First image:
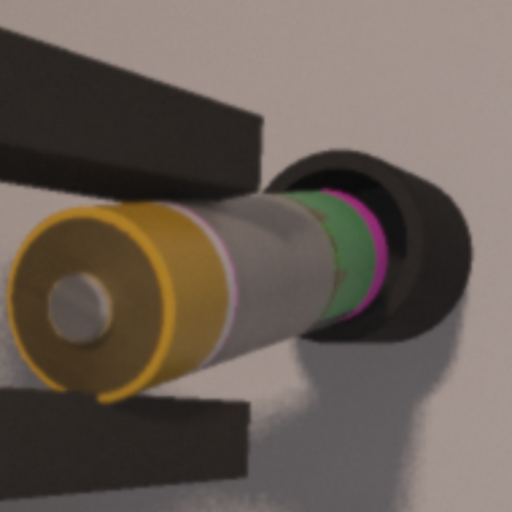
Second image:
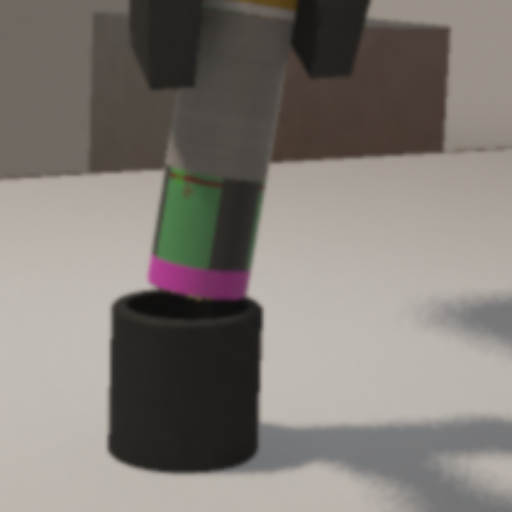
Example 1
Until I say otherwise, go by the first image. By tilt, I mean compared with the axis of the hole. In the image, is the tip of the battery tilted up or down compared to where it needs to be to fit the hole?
up
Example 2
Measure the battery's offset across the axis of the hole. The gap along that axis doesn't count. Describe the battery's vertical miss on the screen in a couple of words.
Too far down
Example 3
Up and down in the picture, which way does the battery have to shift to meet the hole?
Up
